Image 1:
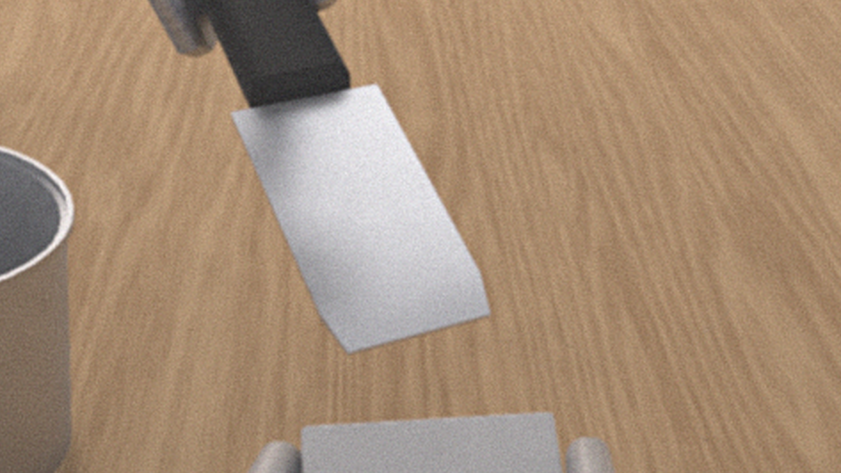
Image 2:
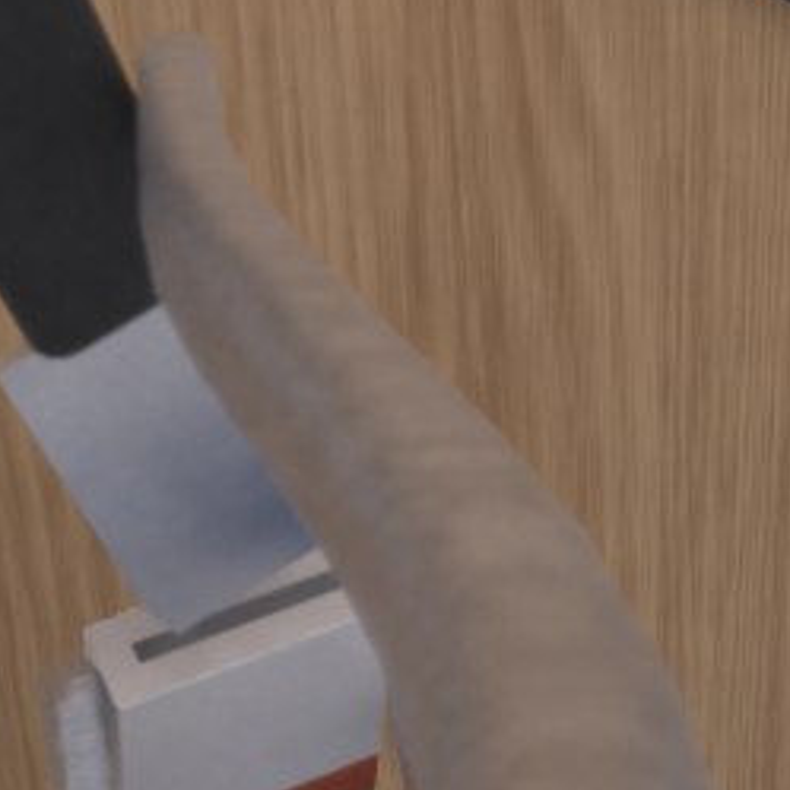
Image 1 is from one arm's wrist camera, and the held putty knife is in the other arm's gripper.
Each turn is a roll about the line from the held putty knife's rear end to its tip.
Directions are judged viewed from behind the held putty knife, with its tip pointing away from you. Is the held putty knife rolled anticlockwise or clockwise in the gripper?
anticlockwise
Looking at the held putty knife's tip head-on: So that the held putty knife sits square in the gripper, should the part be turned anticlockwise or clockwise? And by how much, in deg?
26° anticlockwise
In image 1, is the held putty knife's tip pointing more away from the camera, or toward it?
toward
